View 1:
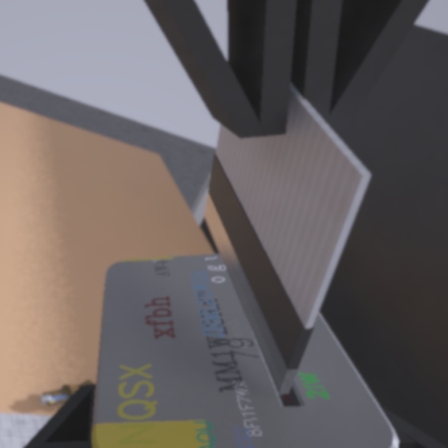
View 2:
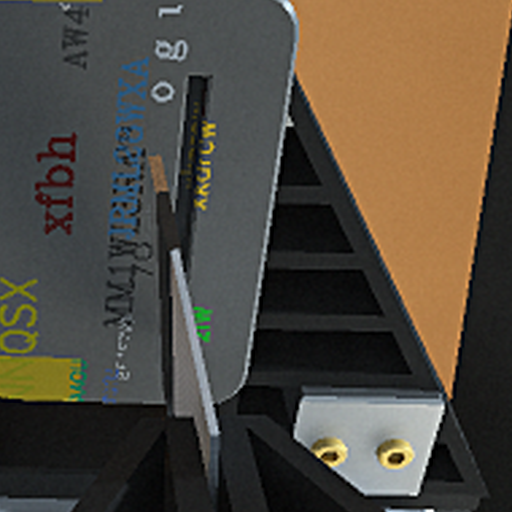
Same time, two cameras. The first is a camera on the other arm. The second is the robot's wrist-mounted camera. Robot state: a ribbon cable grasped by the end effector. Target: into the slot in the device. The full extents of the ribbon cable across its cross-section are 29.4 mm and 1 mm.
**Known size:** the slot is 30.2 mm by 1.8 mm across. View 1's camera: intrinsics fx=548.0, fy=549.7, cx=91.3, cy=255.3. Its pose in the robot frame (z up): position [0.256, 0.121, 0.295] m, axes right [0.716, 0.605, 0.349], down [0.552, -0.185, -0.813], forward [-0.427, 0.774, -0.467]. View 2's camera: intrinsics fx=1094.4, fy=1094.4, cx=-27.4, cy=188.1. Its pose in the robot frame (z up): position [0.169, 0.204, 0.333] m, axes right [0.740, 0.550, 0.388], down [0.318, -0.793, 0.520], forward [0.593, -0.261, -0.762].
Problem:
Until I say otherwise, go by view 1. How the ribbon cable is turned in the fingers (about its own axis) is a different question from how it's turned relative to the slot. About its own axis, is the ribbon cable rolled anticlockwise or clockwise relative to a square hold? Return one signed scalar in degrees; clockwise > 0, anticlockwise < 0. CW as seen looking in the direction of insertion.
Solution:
-3
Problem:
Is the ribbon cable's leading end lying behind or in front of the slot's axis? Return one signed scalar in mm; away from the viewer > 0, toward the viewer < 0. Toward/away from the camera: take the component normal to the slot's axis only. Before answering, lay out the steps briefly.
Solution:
View 1: leading end at [239, 290], slot at [259, 326]
View 2: leading end at [158, 265], slot at [183, 221]
Let g be the gap along the axis, d the offset away from view 1's camera, and s the offset to the right in view 1
s ≈ -2.5 mm
In view 1 it looks 4.1 mm out along the axis: 0.86 g + 0.52 d + 0.01 s = 4.1
In view 2 it looks 3.5 mm out along the axis: 0.53 g - 0.75 d + 0.39 s = 3.5
Solving: g = 5.9 mm, d = -1.8 mm
=> -1.8
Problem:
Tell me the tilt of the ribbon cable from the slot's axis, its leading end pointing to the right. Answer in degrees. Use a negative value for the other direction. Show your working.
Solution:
Leading end at [239, 290]
20 mm back along its center line: [274, 142]
If it were straight, that would be at [242, 121]
The difference has a component of 32.1 px to the right
At about 10.38 px/mm, that's 32.1 / 10.38 = 3.1 mm
Its tail end leans asin(3.1 / 20) = 9° that way, so its leading end points to the left
=> -9
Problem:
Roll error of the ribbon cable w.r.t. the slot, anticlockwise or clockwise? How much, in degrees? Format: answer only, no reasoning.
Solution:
Anticlockwise, 8 degrees
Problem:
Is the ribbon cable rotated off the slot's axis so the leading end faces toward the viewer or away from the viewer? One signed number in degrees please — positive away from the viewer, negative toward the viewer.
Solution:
16
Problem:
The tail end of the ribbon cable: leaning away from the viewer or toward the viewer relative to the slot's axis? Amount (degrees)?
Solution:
Toward, 16 degrees
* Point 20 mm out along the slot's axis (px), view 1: [265, 171]
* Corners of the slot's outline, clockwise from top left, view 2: [188, 77], [208, 77], [178, 347], [161, 346]
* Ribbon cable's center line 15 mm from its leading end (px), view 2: [186, 407]
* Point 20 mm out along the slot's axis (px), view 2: [211, 351]
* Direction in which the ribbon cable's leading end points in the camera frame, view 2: [-0.04, -0.73, 0.68]
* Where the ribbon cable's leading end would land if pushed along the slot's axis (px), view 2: [152, 231]
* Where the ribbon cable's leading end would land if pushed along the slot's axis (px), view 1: [238, 332]
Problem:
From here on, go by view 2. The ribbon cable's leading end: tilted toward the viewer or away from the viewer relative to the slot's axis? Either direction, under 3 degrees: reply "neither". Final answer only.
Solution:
Toward
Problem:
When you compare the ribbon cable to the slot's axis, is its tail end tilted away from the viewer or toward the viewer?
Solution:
Away
